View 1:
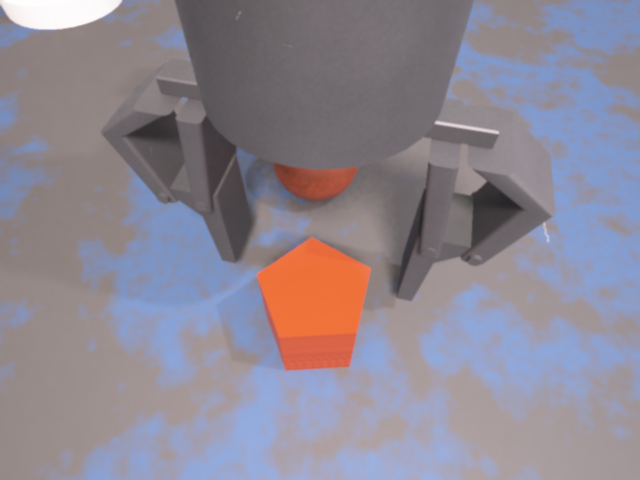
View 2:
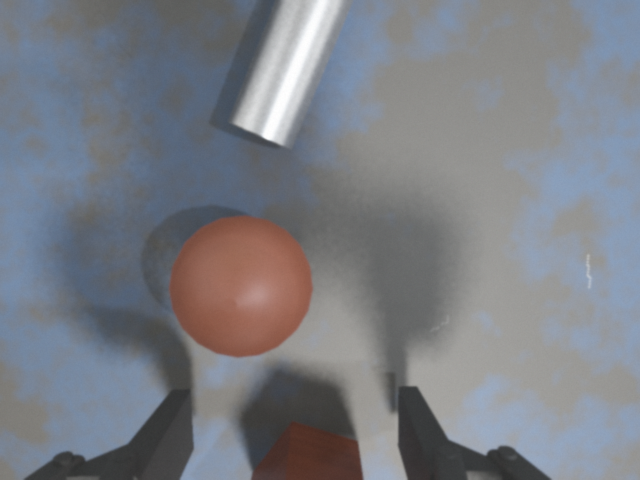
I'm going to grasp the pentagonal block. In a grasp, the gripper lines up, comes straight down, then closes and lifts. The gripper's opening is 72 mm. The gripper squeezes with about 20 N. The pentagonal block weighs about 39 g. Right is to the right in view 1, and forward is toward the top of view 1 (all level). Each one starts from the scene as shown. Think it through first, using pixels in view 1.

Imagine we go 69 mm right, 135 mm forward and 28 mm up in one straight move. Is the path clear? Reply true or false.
Path of the gripper's tip: (320, 258) to (440, 35)
Height above the table: 10 mm to 38 mm
After 27 mm, a finger hits the ball at (277, 170).
Answer: false

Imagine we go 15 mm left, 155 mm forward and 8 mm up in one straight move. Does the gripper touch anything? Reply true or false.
Path of the gripper's tip: (320, 258) to (296, 46)
Height above the table: 10 mm to 18 mm
After 97 mm, a finger hits the solid steel rod at (369, 107).
Answer: true
